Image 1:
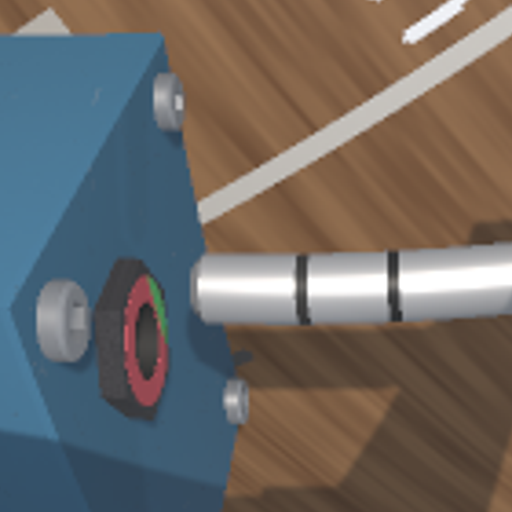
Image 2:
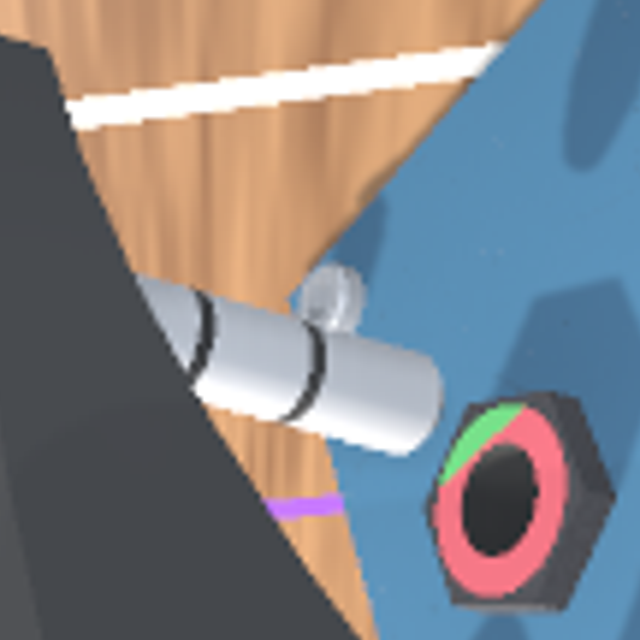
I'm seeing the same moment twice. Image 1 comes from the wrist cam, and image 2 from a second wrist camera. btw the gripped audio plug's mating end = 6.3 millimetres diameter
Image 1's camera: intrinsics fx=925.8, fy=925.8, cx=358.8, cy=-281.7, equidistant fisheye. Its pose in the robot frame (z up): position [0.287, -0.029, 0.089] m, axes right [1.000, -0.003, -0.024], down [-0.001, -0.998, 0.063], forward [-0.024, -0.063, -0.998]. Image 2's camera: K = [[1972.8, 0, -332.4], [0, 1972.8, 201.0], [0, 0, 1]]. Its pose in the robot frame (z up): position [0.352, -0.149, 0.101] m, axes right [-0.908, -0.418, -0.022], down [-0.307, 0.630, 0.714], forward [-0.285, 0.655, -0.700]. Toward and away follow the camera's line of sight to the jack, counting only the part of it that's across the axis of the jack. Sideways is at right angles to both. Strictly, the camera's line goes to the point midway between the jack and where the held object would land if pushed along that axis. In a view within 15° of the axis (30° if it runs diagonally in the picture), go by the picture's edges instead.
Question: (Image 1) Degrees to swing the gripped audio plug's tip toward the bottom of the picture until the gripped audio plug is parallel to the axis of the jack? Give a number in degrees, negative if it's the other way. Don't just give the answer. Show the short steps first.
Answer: Tip at (195, 287)
20 mm back along its center line: (431, 284)
If it were straight, that would be at (430, 277)
The difference has a component of 7.2 px toward the bottom of the picture
At about 11.26 px/mm, that's 7.2 / 11.26 = 0.6 mm
Its rear end leans asin(0.6 / 20) = 2° that way, so its tip points toward the top of the picture
Final answer: 2
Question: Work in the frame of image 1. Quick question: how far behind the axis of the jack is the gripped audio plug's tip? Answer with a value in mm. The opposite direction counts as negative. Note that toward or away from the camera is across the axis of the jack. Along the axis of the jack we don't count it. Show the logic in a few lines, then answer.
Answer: Image 1: tip at (195, 287), jack at (147, 340)
Image 2: tip at (419, 406), jack at (498, 499)
Let g be the gap along the axis, d the offset away from image 1's camera, and s the offset downward in image 1
s ≈ -4.8 mm
In image 1 it looks 4.2 mm out along the axis: 0.96 g + 0.3 d + 0.01 s = 4.2
In image 2 it looks -4.3 mm across the axis (down is positive): -1.0 d - 0.05 s = -4.3
Solving: g = 3.0 mm, d = 4.5 mm
Final answer: 4.5
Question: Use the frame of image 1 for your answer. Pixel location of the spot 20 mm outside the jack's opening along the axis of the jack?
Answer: (395, 336)
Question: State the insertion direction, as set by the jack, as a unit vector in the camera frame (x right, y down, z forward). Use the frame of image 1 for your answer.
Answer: [-0.99, 0.10, 0.03]
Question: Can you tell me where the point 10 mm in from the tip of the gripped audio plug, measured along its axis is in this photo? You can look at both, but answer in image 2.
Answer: (279, 368)
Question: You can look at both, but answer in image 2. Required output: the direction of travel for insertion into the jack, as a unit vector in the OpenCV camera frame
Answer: [0.95, 0.24, 0.22]
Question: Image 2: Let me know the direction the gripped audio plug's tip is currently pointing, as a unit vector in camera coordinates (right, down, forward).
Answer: [0.93, 0.26, 0.25]
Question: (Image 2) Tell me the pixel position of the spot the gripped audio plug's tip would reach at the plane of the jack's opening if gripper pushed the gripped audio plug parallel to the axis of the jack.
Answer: (462, 417)
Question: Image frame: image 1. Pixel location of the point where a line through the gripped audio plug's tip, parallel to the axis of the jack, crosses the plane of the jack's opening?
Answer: (161, 287)
